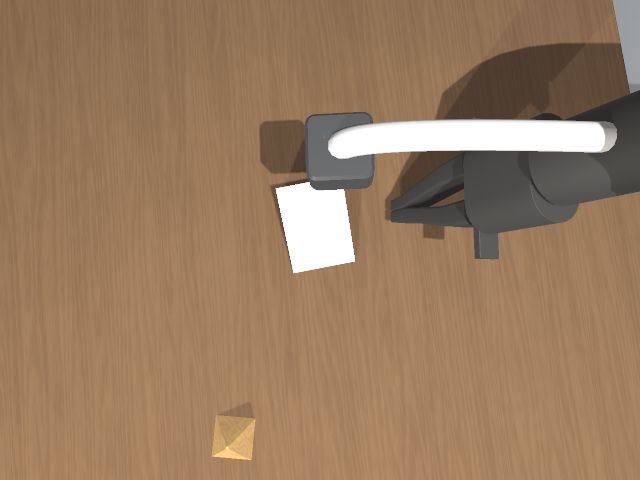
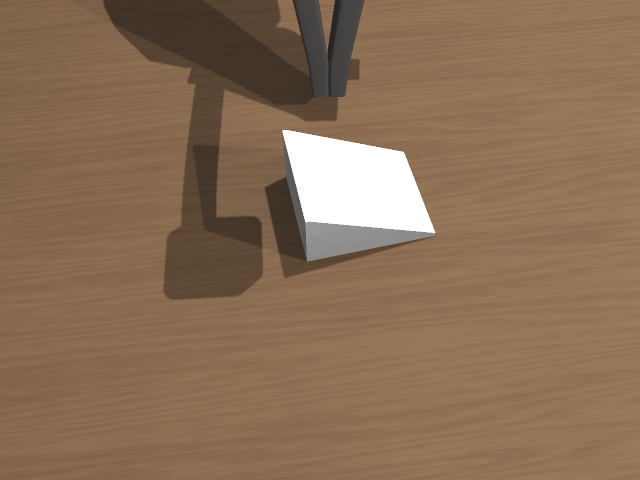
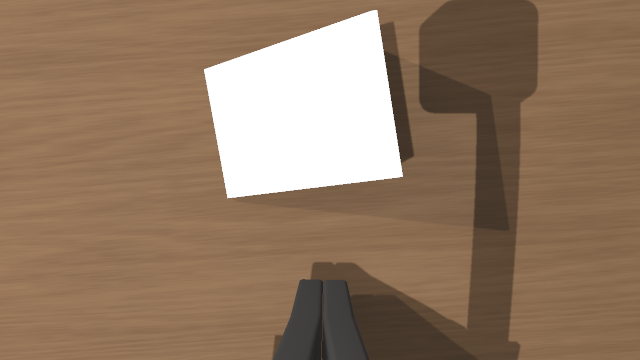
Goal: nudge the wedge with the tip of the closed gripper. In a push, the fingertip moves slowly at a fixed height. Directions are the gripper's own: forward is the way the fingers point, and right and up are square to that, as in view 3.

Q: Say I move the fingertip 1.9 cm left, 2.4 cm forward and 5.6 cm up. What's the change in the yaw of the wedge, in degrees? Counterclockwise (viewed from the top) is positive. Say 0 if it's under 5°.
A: -25
